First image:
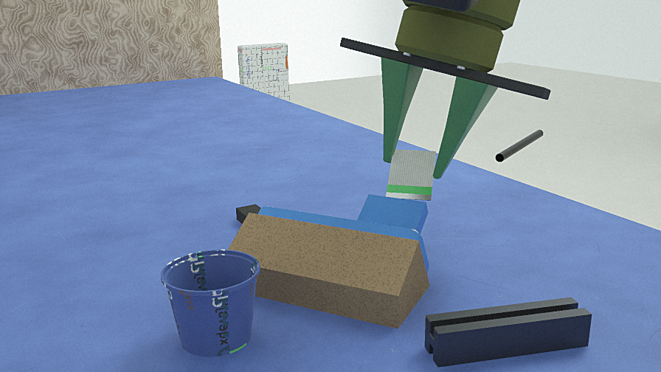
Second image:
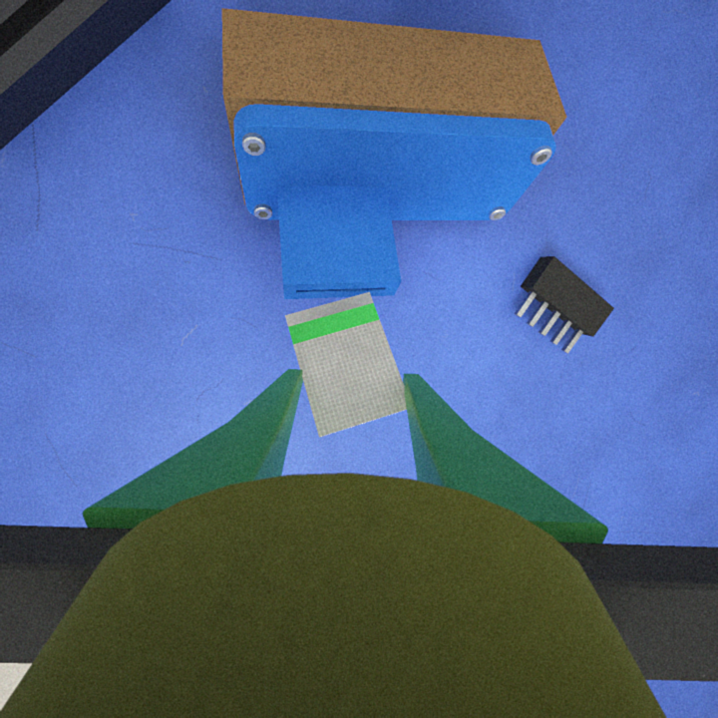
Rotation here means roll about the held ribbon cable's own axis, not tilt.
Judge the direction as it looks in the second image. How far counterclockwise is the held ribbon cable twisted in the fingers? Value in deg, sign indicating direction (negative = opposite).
1
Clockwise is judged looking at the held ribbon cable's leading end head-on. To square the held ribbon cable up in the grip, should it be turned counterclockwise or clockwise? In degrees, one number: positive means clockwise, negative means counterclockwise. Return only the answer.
-1
